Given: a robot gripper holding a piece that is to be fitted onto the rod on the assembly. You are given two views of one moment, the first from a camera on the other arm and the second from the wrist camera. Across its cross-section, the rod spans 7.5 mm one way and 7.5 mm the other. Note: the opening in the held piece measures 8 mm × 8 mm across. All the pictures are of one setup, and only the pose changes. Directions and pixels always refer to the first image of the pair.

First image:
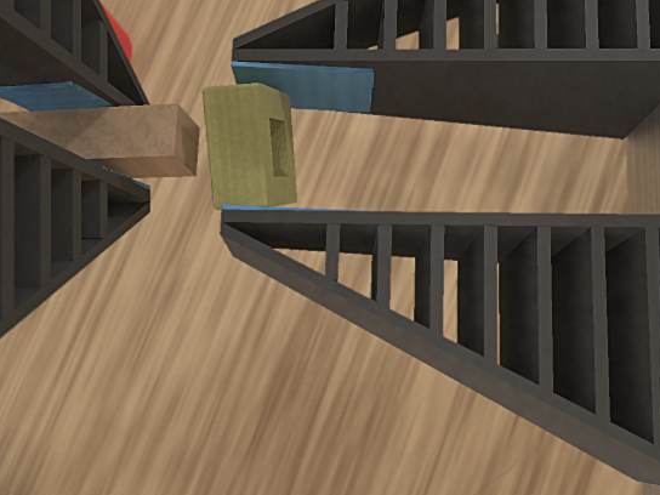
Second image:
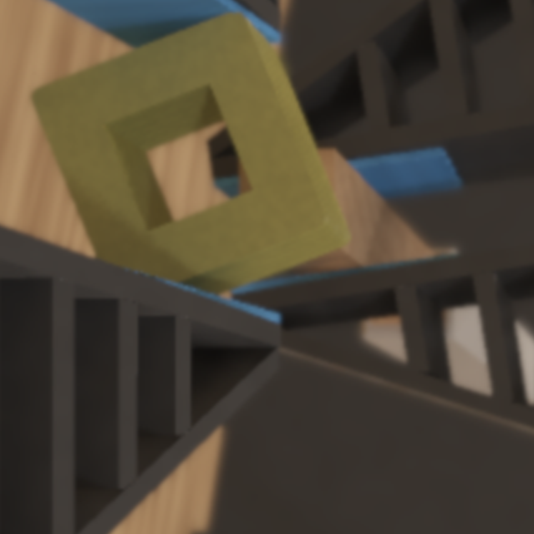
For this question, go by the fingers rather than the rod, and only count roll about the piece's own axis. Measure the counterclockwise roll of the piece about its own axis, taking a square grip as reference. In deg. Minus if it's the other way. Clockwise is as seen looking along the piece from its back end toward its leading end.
22
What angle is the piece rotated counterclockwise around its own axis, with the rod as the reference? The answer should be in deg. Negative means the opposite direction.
22
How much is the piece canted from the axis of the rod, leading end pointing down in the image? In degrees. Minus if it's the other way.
1
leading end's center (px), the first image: [228, 151]

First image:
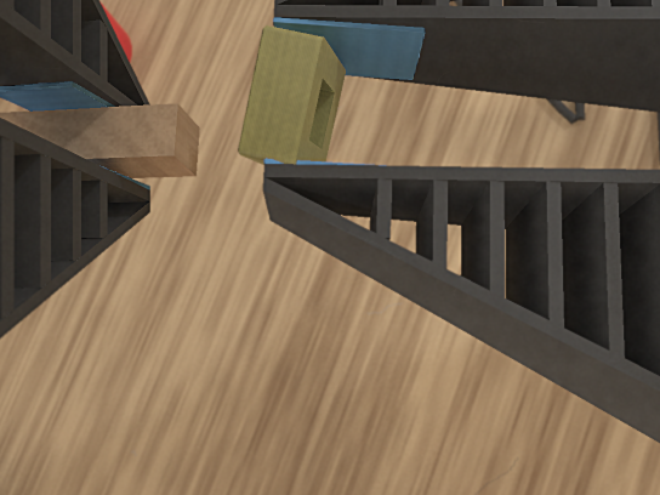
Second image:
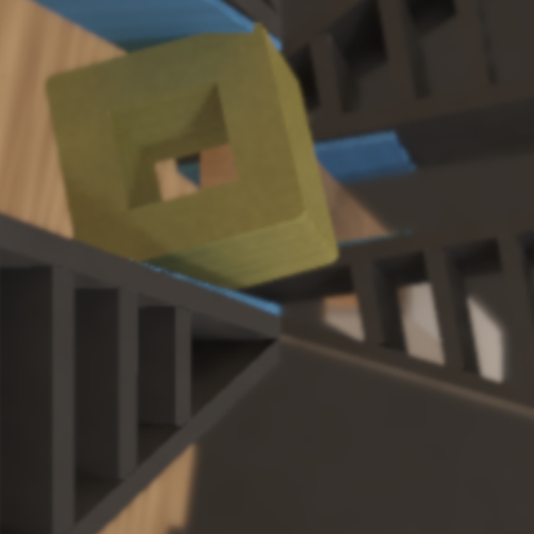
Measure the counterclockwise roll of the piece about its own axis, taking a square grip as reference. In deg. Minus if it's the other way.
17
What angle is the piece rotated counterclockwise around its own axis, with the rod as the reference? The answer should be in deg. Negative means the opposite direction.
15
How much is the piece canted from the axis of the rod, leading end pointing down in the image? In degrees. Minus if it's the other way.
-14
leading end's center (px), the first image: [268, 103]
